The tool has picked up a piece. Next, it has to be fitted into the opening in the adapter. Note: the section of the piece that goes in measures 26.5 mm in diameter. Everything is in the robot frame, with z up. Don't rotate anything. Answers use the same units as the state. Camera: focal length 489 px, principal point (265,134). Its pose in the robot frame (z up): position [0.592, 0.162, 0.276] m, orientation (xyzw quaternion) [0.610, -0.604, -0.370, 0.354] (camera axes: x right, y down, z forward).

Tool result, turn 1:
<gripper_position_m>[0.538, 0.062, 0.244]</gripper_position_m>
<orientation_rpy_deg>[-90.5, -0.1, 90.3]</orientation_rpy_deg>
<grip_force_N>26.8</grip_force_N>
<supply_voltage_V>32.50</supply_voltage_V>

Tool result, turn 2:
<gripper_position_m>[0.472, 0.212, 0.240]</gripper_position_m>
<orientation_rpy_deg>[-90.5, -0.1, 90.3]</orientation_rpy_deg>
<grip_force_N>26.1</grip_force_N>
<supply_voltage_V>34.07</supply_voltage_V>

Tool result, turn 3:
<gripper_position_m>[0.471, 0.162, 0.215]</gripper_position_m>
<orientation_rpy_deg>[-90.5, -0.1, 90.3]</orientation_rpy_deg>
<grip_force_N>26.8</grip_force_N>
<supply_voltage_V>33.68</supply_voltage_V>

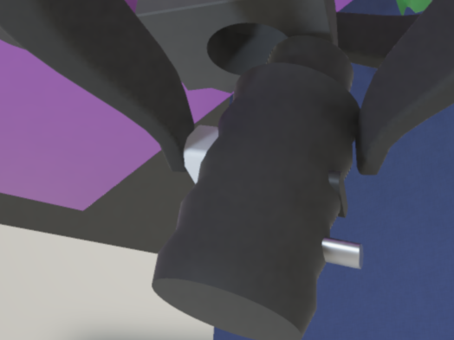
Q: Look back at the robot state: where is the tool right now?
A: [0.471, 0.162, 0.215]

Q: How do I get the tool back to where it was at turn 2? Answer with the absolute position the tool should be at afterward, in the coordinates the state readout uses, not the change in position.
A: [0.472, 0.212, 0.240]

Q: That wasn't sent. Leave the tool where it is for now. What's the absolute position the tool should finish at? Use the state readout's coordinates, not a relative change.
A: [0.471, 0.162, 0.215]
